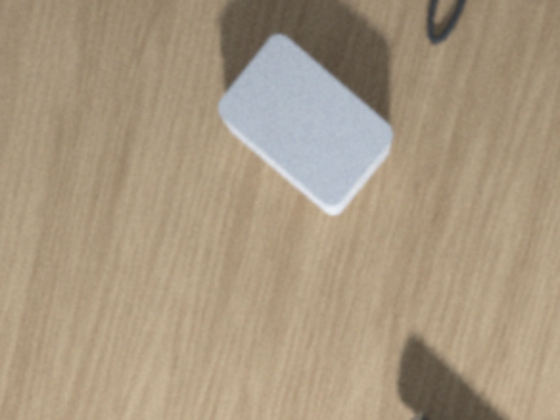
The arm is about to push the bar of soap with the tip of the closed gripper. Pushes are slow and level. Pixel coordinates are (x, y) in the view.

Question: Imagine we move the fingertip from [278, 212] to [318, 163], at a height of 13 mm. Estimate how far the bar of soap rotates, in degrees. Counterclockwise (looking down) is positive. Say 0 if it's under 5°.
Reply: 26
